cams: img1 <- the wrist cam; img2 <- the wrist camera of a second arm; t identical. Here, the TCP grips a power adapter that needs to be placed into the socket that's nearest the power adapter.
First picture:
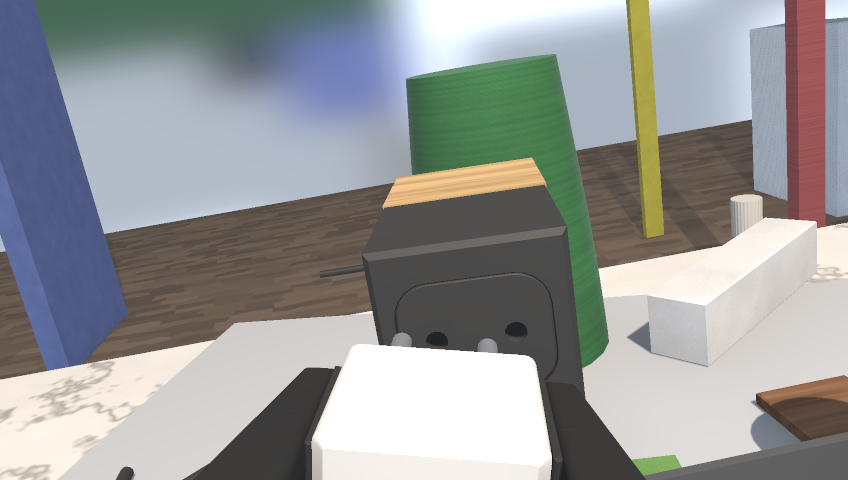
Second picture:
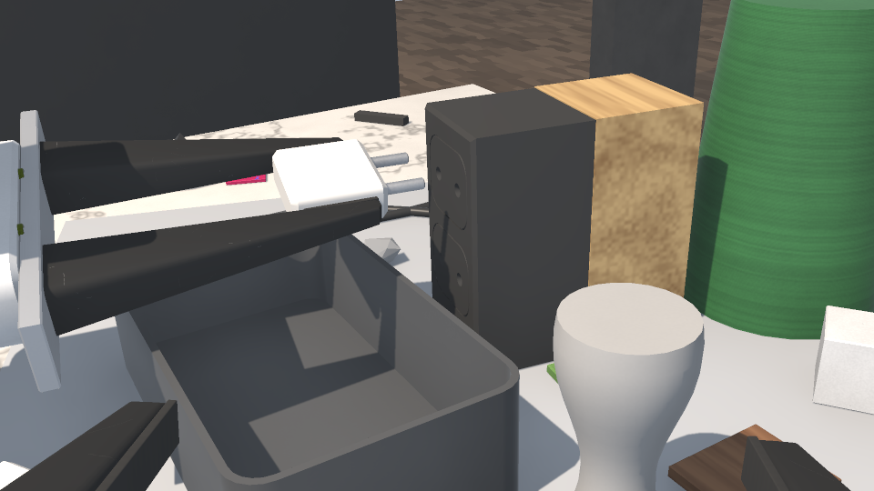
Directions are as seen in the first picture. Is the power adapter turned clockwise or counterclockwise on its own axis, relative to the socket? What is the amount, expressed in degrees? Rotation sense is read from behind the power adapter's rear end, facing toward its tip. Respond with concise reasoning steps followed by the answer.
Across its tip, its midline runs from [393, 340] to [496, 347]
Matched to the socket, that would run from [393, 349] to [496, 337]
So it's rolled about 11° clockwise
Final answer: Clockwise, 11°

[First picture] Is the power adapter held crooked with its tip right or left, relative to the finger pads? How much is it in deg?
Right, 1°

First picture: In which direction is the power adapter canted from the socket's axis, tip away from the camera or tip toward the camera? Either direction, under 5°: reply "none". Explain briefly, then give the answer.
Tip at [444, 343]
30 mm back along its center line: [436, 415]
If it were straight, that would be at [439, 414]
The difference has a component of 0.6 px away from the camera
At about 4.9 px/mm, that's 0.6 / 4.9 = 0.1 mm
Its rear end leans asin(0.1 / 30) = 0° that way
Final answer: none

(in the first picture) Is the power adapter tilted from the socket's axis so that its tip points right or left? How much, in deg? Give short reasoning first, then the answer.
Tip at [444, 343]
30 mm back along its center line: [436, 415]
If it were straight, that would be at [439, 414]
The difference has a component of 3.1 px left
At about 5.53 px/mm, that's 3.1 / 5.53 = 0.6 mm
Its rear end leans asin(0.6 / 30) = 1° that way, so its tip points right
Final answer: Right, 1°

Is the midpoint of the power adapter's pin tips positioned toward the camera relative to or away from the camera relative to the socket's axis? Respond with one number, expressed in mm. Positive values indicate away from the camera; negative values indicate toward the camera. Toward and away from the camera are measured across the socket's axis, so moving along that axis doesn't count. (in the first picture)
-2.9

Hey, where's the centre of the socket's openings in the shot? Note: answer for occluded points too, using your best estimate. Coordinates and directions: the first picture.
[476, 337]

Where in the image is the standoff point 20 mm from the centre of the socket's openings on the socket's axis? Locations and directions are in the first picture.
[477, 377]

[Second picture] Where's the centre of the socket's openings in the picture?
[447, 181]

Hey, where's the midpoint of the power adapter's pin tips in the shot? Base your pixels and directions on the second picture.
[415, 170]

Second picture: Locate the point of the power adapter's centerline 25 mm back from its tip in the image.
[350, 180]

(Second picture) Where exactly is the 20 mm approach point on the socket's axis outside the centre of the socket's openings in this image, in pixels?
[396, 190]

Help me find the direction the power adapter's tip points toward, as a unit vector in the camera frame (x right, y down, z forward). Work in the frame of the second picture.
[0.94, -0.17, 0.29]

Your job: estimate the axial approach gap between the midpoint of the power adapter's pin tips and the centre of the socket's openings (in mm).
10.2 mm

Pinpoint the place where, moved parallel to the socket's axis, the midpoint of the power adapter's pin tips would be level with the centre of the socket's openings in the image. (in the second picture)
[440, 166]

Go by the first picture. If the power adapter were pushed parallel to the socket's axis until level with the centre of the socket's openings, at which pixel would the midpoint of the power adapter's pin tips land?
[446, 325]

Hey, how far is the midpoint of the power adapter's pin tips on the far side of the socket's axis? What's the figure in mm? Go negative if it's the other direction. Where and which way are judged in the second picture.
4.7

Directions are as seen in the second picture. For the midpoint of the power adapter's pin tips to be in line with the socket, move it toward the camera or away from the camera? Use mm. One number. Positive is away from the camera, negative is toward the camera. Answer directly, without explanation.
-4.7

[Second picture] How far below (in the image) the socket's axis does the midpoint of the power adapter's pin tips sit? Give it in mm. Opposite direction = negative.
-6.2
